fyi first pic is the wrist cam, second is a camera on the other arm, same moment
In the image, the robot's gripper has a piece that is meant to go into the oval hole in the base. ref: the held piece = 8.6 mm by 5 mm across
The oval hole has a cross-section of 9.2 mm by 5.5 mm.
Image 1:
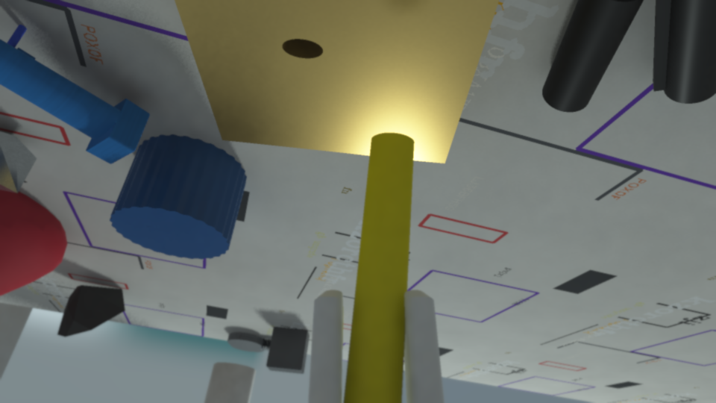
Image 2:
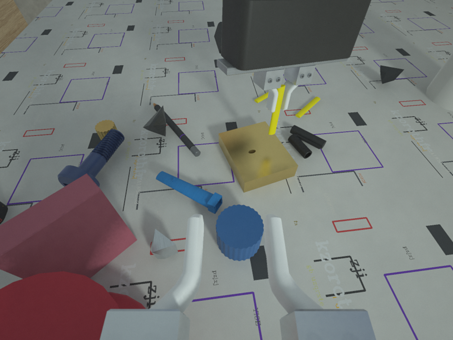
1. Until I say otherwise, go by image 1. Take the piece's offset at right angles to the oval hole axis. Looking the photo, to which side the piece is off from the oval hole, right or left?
Right

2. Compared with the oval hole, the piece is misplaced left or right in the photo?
Right

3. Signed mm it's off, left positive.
-22 mm
